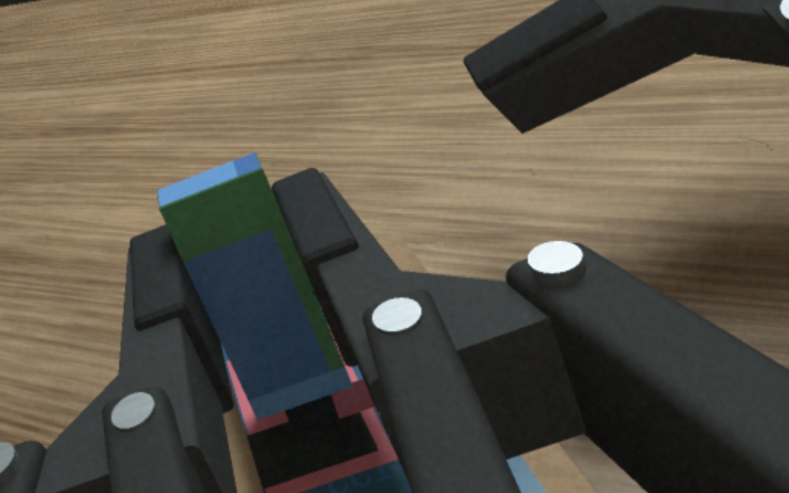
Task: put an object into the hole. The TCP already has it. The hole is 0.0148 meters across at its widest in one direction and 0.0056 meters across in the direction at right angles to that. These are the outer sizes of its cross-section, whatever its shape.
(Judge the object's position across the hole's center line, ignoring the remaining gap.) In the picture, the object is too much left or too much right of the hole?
Too much left
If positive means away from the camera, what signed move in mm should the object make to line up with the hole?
-0.7 mm
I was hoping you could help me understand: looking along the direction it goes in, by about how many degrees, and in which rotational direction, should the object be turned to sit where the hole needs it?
3° counterclockwise
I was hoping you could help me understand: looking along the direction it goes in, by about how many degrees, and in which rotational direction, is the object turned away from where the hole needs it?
3° clockwise
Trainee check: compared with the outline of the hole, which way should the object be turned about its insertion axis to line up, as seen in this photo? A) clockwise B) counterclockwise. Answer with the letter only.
B
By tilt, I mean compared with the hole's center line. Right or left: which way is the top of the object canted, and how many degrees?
Left, 3 degrees
